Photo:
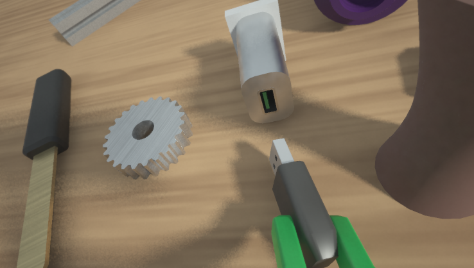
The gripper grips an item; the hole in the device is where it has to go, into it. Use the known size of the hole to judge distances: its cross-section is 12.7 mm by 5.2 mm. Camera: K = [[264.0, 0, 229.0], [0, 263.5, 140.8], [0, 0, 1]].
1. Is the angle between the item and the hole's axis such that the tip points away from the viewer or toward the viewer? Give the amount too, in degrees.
Away, 1°
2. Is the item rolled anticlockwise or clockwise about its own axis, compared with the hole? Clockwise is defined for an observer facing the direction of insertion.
Clockwise
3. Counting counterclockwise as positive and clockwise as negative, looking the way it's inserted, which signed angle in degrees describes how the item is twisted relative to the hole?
-16°
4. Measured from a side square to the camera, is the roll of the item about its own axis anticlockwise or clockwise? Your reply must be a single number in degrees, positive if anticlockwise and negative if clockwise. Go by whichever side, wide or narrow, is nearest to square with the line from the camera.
-20
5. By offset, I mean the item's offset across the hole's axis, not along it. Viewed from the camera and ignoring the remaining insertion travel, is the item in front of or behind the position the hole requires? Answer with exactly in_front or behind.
behind
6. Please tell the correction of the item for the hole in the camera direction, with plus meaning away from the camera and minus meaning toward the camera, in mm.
-5 mm
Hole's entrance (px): x=268, y=101
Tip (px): x=276, y=148
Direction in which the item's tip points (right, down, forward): [-0.20, -0.76, 0.62]
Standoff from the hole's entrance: 20 mm
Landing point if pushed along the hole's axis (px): x=269, y=110
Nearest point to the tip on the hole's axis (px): x=275, y=140
